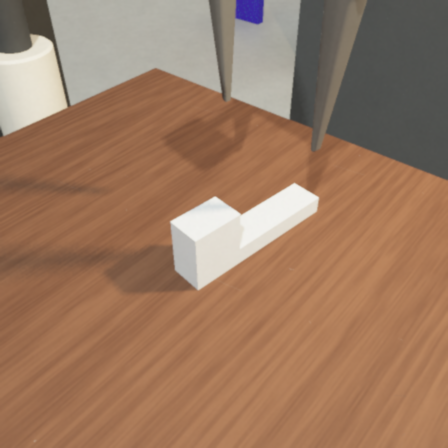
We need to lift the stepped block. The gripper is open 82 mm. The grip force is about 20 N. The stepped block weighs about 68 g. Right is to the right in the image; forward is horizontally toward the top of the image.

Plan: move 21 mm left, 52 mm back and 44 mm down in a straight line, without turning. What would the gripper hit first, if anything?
Nothing
